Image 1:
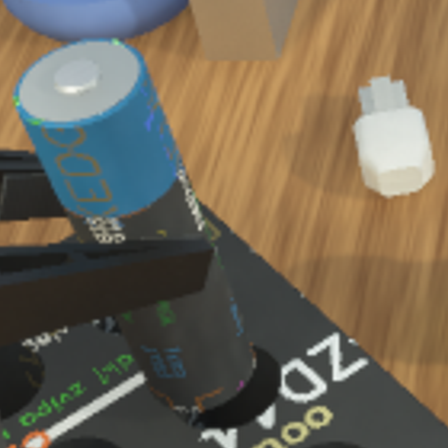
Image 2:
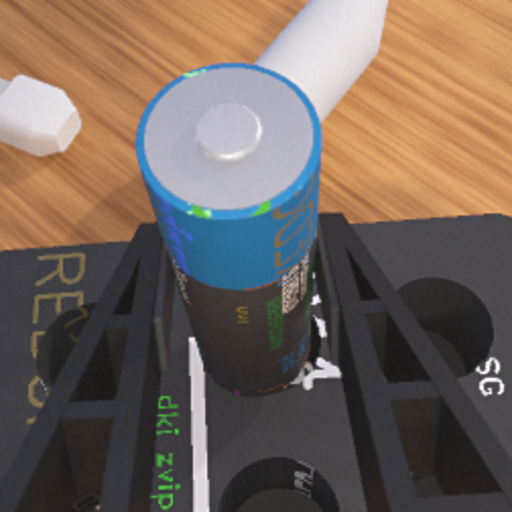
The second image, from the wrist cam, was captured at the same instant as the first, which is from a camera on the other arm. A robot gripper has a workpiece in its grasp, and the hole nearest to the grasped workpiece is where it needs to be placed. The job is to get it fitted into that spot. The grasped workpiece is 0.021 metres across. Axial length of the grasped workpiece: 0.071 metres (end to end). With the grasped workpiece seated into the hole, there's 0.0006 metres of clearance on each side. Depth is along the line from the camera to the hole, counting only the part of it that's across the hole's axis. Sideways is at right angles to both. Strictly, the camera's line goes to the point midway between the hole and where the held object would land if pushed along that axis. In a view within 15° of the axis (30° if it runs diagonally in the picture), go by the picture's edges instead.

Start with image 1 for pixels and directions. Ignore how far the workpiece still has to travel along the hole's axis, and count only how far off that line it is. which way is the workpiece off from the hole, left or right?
left
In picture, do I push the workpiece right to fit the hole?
Yes
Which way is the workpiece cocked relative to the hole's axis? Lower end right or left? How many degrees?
2 deg right
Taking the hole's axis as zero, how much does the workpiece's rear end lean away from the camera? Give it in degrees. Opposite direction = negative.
0
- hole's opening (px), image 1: [225, 386]
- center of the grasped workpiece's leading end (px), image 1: [201, 369]
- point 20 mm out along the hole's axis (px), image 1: [201, 315]
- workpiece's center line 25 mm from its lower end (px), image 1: [163, 280]
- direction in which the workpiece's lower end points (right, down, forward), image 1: [0.12, 0.61, 0.78]
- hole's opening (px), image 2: [264, 340]
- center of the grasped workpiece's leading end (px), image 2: [254, 344]
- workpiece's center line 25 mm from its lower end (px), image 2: [248, 292]
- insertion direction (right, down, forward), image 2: [0.03, 0.46, 0.89]
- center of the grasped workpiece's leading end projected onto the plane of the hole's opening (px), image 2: [255, 354]
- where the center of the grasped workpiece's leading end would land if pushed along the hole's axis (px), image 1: [208, 387]
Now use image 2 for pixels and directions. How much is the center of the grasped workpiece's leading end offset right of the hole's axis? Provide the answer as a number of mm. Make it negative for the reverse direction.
-2.1
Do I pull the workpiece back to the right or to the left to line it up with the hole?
right
